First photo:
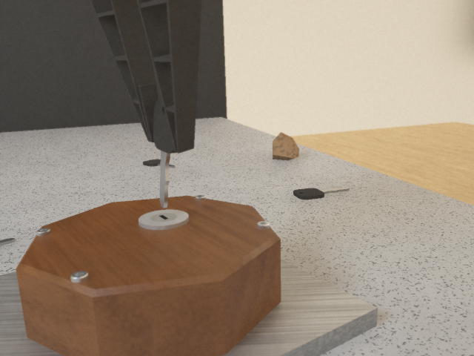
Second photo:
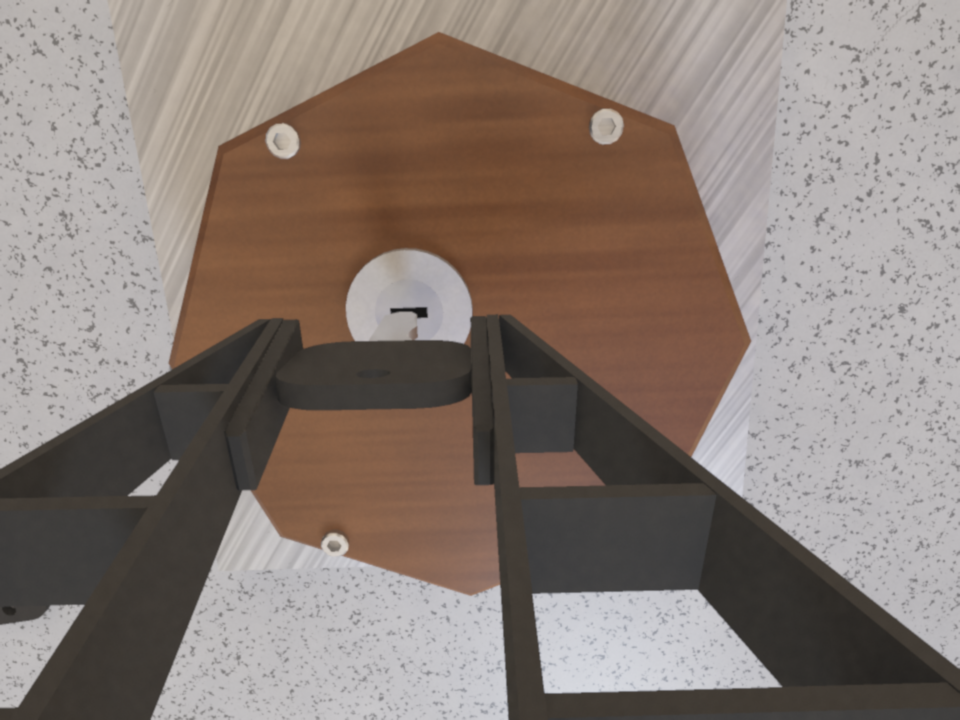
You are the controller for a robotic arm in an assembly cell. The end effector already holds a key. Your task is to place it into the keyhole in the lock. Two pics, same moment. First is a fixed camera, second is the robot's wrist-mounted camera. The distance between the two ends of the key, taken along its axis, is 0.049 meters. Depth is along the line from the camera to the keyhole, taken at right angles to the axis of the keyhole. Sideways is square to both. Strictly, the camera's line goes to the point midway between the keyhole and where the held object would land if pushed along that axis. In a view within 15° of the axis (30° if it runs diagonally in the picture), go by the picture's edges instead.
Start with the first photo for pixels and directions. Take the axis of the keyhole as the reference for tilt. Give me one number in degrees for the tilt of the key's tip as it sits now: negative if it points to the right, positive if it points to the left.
+6°
